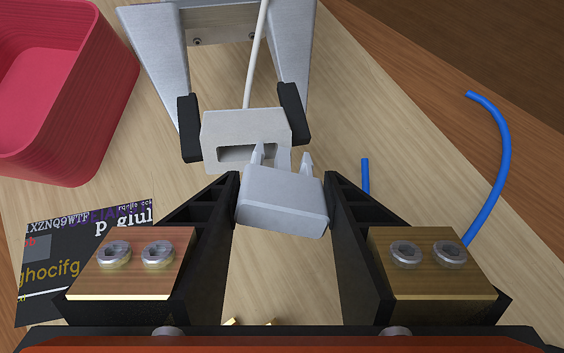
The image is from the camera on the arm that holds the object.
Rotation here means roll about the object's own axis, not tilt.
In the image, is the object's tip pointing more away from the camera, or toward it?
Away

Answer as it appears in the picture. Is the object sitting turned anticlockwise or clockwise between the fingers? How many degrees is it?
14.8° clockwise

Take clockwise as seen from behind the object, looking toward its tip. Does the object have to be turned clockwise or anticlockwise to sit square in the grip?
Anticlockwise

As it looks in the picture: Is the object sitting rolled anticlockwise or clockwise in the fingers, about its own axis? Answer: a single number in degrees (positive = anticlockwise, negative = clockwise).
-14.8
